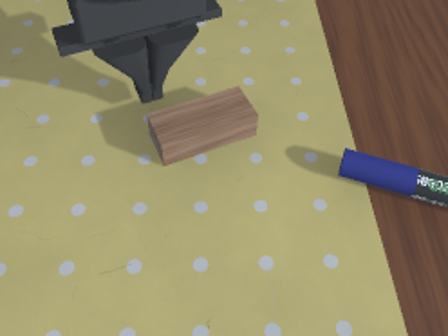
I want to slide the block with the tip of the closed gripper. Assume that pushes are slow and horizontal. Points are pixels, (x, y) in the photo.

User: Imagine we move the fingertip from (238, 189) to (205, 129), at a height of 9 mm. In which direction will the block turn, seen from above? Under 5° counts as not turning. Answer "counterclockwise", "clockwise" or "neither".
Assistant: neither
